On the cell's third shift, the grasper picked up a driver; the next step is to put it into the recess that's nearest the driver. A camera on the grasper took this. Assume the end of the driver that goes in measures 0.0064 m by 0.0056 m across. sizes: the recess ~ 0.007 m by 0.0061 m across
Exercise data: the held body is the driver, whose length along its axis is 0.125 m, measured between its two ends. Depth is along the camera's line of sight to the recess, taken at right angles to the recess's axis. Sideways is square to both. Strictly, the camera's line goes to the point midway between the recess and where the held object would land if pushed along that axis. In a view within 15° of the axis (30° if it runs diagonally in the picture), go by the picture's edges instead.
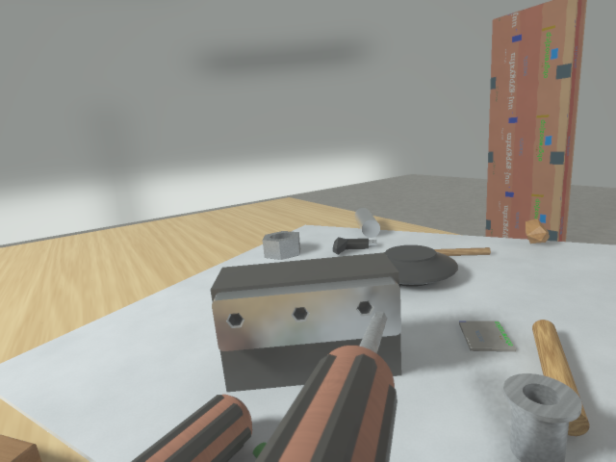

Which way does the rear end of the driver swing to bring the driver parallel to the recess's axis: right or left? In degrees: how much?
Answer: right, 13 degrees

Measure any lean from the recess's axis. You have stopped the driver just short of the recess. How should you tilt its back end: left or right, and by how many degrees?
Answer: Right, 13°

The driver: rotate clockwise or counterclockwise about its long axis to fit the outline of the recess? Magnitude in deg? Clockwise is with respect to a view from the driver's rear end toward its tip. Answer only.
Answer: counterclockwise, 4 degrees

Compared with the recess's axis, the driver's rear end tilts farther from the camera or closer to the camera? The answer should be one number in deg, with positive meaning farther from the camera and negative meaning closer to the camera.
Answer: -16

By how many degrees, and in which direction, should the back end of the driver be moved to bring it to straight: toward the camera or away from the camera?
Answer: 16°, away from the camera

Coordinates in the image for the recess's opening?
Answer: (365, 308)

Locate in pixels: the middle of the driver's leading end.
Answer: (380, 317)

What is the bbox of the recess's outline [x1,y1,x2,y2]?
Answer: [358, 302, 372, 314]

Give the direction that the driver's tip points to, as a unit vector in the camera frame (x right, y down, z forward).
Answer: [0.29, -0.08, 0.95]

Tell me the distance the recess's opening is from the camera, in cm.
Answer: 18.7 cm

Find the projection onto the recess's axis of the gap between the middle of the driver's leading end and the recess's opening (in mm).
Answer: 12.0 mm

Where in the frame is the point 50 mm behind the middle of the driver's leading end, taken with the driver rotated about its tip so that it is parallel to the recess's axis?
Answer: (414, 390)

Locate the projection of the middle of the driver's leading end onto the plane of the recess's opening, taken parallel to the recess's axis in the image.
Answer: (374, 305)
